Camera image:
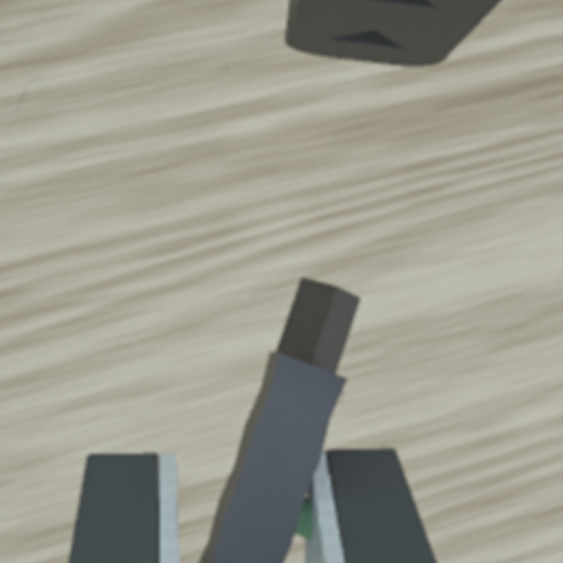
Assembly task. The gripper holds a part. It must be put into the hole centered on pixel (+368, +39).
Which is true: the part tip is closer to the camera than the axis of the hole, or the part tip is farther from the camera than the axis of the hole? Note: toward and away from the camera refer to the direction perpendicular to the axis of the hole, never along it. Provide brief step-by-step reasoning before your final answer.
Tip at x=333, y=286, hole at x=368, y=39
Gap along the axis ≈ 23.0 mm
Pushed straight in, it lands at x=358, y=54
Its miss has a component of 14.9 px farther from the camera
Scale that way ≈ 2.15 px/mm
Offset = 14.9 / 2.15 = 6.9 mm
=> Farther

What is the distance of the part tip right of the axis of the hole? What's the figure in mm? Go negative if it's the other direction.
-0.7

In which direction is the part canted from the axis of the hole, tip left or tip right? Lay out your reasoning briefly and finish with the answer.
Tip at x=333, y=286
20 mm back along its center line: x=265, y=487
If it were straight, that would be at x=310, y=499
The difference has a component of 46.3 px left
At about 10.66 px/mm, that's 46.3 / 10.66 = 4.3 mm
Its tail end leans asin(4.3 / 20) = 12° that way, so its tip points right
=> Right

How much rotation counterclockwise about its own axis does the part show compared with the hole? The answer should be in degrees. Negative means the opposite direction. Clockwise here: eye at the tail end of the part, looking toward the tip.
-1
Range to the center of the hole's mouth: 13.9 cm
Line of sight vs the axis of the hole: 78 degrees
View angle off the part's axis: 87 degrees
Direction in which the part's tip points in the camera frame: [0.34, -0.93, 0.15]
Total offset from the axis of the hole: 7.0 mm
